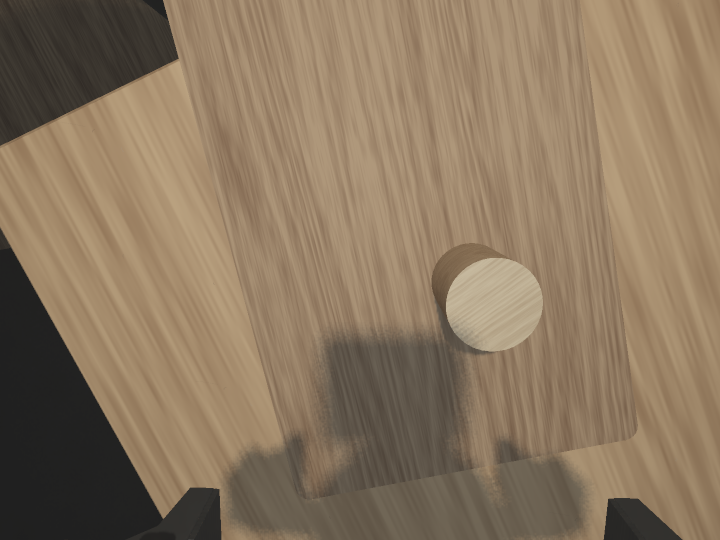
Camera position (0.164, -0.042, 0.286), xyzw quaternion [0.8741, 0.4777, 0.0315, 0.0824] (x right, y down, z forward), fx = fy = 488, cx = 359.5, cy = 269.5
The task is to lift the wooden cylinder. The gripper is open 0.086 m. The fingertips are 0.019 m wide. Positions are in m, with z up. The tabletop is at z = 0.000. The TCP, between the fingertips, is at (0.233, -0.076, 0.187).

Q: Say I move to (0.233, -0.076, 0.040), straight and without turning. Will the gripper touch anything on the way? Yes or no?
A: Yes
